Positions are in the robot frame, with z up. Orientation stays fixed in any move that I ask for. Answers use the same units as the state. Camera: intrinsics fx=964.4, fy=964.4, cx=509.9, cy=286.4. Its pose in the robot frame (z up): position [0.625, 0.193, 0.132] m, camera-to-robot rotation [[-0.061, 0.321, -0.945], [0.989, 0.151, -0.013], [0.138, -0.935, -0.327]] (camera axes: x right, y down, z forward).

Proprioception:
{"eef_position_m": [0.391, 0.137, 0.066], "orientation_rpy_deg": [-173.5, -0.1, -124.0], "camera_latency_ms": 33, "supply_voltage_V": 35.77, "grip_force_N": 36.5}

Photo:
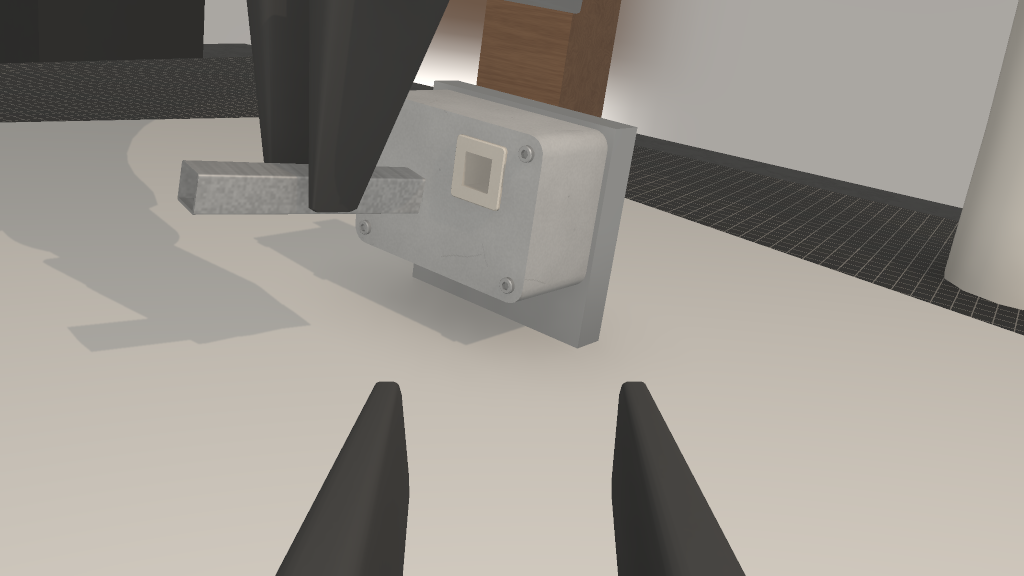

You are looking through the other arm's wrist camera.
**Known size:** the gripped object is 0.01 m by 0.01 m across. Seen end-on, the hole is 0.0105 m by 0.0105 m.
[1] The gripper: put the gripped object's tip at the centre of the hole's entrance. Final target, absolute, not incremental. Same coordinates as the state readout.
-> [0.364, 0.152, 0.067]

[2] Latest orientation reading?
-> [-173.5, -0.1, -124.0]
